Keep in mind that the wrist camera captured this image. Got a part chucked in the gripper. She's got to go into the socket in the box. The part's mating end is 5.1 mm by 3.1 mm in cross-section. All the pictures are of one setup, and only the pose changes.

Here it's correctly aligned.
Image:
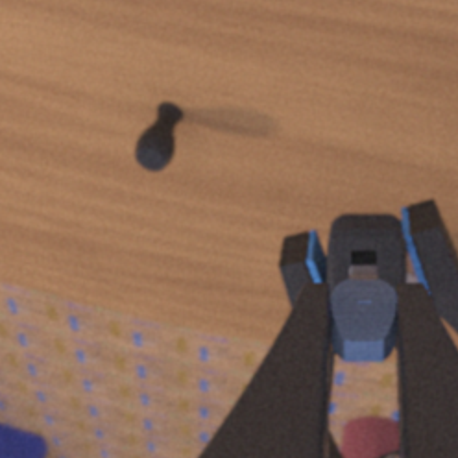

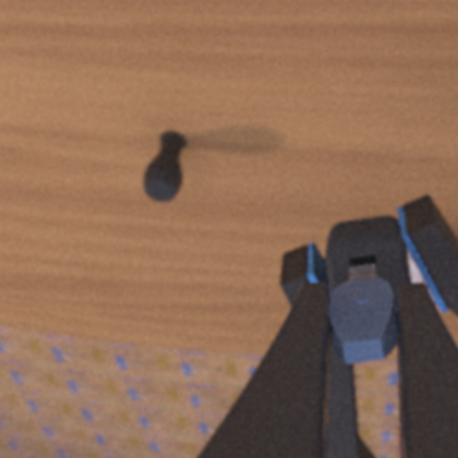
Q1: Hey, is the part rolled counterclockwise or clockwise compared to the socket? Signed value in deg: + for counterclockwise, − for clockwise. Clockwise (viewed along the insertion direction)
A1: 0.0
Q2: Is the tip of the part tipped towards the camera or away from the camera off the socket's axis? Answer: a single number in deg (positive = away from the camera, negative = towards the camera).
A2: 0.1
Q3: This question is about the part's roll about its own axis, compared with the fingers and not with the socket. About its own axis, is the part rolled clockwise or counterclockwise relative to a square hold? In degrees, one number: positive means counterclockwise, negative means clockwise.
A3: 8.3
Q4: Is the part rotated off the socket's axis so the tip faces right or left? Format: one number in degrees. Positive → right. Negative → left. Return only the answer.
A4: -0.3

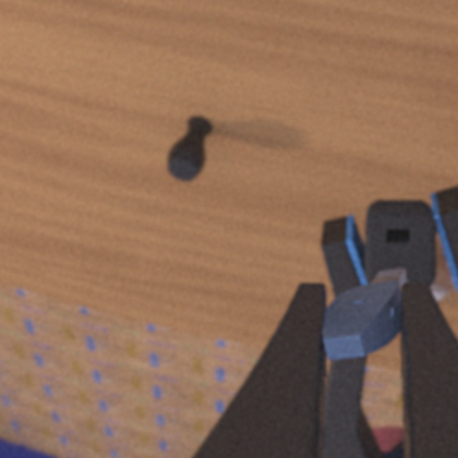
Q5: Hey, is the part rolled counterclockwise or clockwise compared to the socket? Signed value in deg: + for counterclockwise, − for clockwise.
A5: 11.8
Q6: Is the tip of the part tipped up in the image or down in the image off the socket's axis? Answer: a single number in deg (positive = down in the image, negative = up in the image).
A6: -0.1
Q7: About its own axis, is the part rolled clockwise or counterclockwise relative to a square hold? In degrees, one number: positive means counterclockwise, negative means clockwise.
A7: 11.8
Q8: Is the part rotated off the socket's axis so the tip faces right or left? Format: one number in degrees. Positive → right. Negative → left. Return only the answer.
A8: 11.3

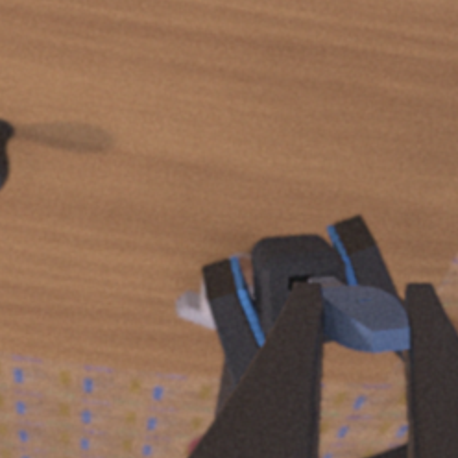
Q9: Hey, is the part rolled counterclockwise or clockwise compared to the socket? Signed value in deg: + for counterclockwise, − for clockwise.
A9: -1.7
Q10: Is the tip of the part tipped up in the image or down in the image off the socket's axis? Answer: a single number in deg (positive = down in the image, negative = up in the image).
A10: 4.6
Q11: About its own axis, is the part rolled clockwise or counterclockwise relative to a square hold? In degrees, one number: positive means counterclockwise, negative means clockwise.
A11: 1.4
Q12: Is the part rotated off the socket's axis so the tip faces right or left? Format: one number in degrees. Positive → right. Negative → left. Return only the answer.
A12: -2.5

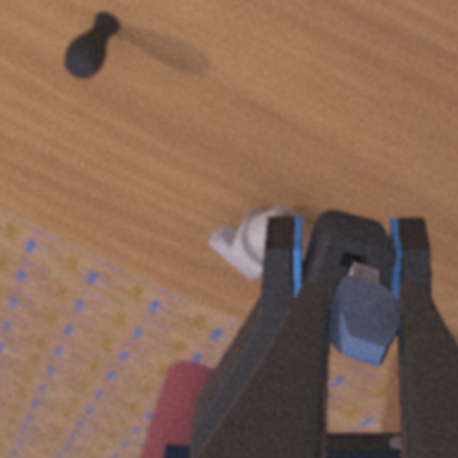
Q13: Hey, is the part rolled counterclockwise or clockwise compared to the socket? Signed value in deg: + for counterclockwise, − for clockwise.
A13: -4.0
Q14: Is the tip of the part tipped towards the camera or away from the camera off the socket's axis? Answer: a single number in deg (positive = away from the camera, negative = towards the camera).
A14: 6.1
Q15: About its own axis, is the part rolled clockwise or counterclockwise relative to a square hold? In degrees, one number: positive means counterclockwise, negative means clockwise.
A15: -20.8
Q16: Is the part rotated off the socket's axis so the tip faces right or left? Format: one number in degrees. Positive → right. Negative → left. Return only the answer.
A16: 5.7
